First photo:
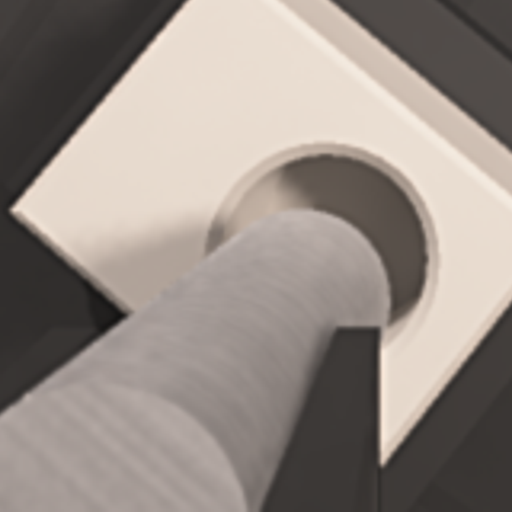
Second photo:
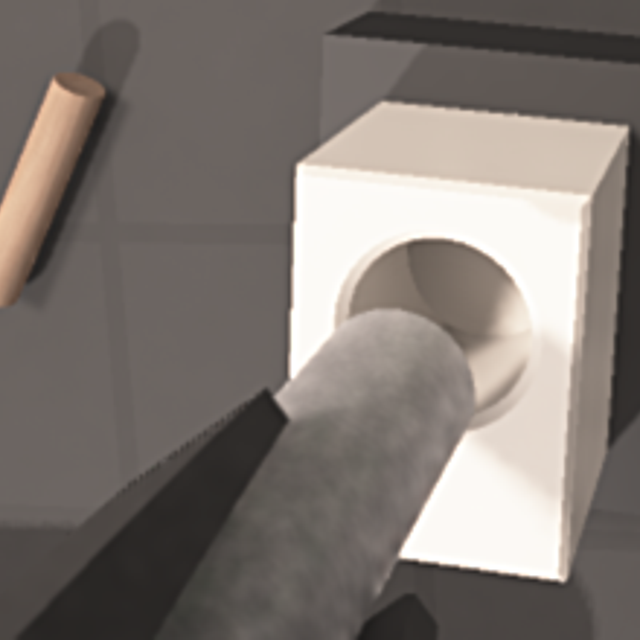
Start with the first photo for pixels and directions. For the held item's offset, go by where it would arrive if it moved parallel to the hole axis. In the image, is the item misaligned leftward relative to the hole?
No

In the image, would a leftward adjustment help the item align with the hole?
Yes

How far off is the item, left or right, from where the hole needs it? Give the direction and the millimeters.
0.8 mm right

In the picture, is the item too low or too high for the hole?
It's too low in the picture.
